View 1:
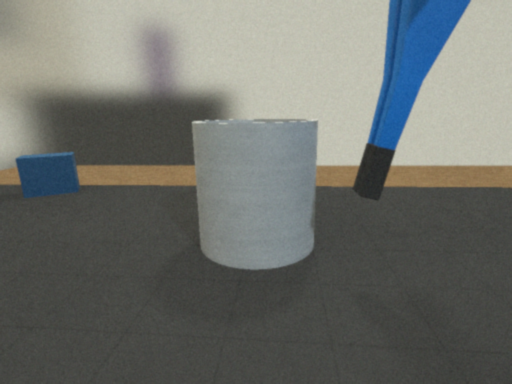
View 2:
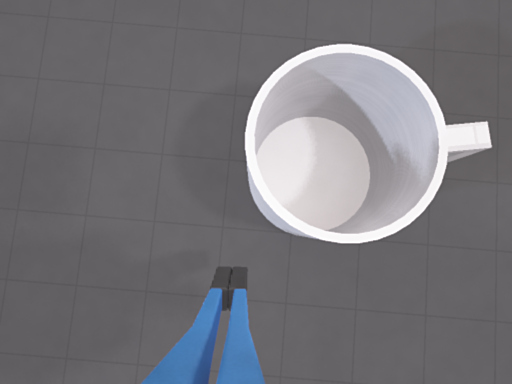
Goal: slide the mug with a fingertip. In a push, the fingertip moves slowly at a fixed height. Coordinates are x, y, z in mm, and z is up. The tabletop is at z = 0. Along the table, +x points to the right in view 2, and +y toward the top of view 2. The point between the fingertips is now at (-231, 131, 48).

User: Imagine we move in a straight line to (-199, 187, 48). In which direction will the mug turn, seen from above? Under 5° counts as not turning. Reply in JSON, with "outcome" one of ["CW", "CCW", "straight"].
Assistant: {"outcome": "CW"}

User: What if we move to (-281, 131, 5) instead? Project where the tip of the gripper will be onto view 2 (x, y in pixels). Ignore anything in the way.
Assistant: (154, 266)

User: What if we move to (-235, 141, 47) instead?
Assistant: (223, 254)

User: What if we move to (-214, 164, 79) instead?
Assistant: (268, 205)

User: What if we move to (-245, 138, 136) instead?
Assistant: (152, 293)

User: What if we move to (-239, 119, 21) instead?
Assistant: (219, 290)

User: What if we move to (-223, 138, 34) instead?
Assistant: (248, 258)
